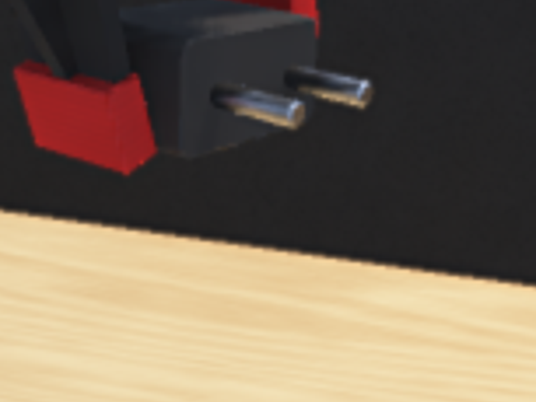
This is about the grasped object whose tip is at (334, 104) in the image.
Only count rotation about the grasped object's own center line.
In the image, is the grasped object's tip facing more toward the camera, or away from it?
Toward
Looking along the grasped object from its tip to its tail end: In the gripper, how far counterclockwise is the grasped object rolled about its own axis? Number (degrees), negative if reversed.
-18.2
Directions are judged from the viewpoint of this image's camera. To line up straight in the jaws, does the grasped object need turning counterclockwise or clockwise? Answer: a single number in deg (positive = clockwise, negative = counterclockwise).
-18.2
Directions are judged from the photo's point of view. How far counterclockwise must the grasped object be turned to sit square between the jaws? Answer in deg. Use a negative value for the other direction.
18.2
